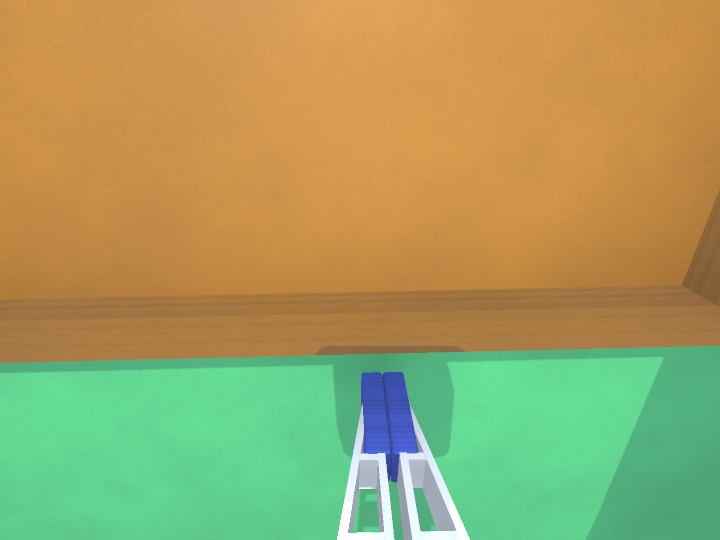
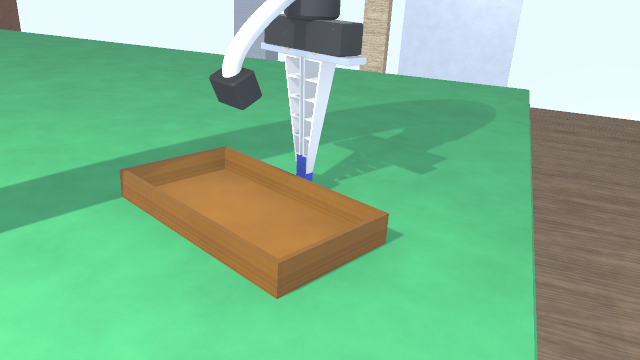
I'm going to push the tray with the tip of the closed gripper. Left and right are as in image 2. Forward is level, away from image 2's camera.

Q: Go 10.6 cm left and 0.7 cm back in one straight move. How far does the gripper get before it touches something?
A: About 2.8 cm
